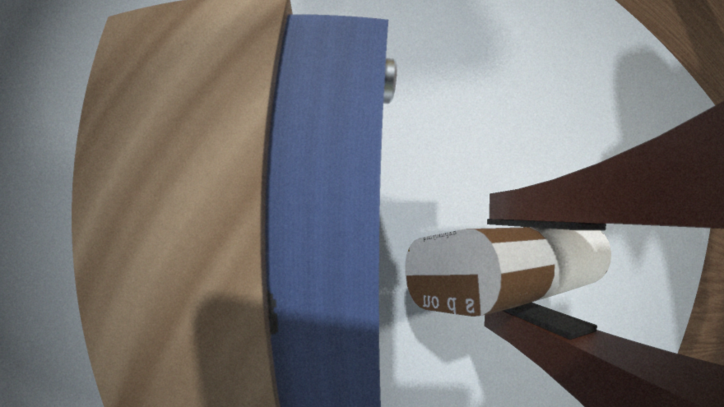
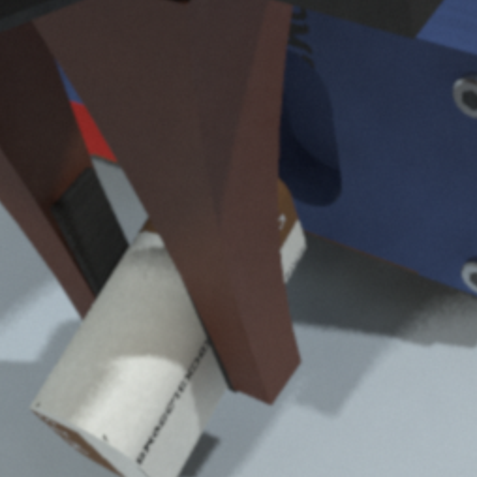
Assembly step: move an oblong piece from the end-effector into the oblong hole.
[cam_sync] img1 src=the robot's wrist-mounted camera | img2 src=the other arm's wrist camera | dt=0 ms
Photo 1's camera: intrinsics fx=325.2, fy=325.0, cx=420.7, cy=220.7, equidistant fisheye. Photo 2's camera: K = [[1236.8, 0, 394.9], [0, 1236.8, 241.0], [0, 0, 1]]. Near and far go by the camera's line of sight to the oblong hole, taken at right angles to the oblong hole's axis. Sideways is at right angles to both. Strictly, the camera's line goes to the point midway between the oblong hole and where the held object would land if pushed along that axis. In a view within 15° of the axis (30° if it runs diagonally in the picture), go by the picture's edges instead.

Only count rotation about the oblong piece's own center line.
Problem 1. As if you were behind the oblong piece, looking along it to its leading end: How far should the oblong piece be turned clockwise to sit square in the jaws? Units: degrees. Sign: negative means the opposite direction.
-10
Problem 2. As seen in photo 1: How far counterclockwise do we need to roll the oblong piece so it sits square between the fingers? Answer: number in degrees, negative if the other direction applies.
-10
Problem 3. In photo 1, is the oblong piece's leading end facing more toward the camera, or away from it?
toward
